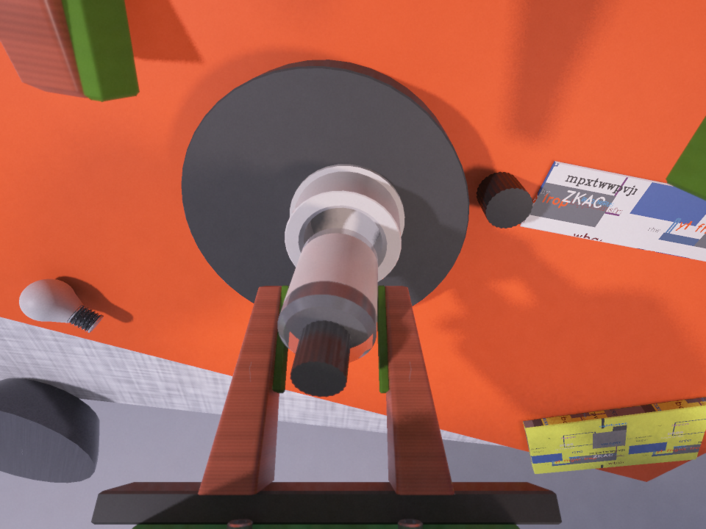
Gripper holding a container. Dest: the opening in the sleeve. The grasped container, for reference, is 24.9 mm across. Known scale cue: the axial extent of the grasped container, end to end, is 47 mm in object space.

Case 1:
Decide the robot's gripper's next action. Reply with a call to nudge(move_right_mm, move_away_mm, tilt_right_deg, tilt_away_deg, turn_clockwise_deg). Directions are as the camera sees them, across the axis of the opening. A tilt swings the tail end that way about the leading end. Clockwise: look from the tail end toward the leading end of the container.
nudge(0.1, 1.0, 0, 0, 0)
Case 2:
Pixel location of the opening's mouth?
(342, 245)
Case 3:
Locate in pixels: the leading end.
(340, 258)
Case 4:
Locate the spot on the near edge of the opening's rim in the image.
(348, 210)
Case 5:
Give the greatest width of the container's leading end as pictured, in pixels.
64 px
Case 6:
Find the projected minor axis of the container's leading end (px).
52 px
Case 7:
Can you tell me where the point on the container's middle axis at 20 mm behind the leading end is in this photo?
(332, 298)
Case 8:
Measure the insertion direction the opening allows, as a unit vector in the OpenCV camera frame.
[0.07, -0.58, 0.81]
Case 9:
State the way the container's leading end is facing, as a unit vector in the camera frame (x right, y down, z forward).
[0.07, -0.58, 0.81]
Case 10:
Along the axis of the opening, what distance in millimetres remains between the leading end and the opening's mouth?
9.0 mm
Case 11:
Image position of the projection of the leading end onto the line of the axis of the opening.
(339, 260)
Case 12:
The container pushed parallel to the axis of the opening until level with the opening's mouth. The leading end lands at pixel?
(342, 243)
